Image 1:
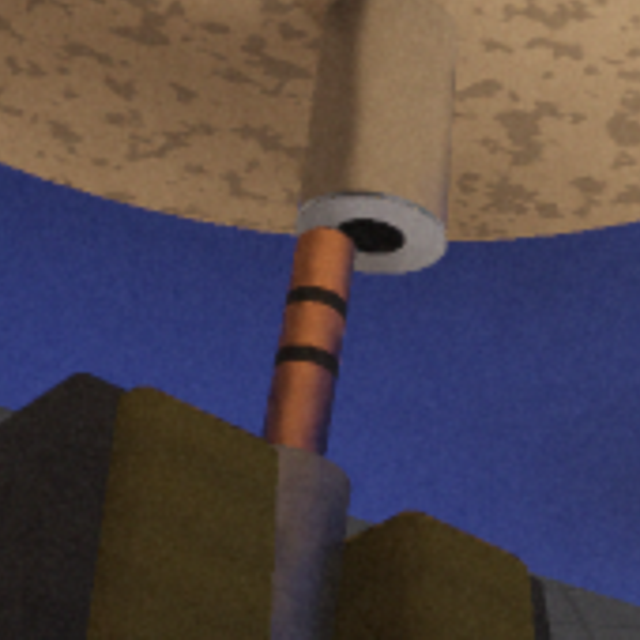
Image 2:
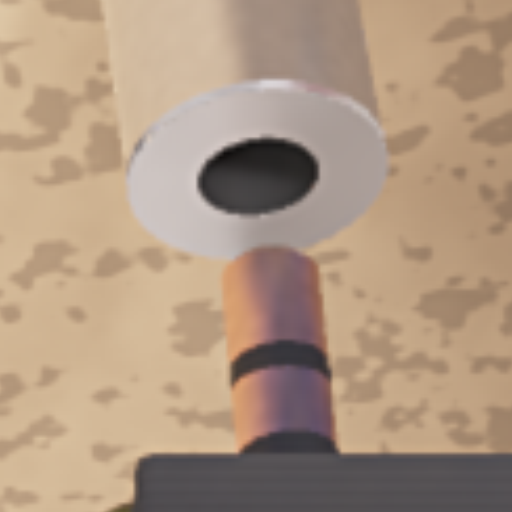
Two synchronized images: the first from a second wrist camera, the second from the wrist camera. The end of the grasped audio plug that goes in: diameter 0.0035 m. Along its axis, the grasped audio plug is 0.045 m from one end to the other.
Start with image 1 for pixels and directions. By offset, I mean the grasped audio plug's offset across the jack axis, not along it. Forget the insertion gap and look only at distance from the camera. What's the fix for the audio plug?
Move it away from the camera.
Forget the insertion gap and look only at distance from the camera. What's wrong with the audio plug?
Too close to the camera.
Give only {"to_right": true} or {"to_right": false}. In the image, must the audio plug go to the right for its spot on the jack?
{"to_right": true}
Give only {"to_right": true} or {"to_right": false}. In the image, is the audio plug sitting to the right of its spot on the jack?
{"to_right": false}
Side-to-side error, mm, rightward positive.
-2.5 mm
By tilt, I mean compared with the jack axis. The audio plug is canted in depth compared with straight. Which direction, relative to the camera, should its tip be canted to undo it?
Toward the camera
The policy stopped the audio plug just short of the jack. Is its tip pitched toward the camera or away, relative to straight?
Its tip is pitched away from the camera.
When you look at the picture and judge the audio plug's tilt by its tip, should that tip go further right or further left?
The tip should go further left.
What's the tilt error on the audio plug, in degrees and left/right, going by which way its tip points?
2.3° right
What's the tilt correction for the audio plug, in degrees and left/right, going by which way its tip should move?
2.3° left
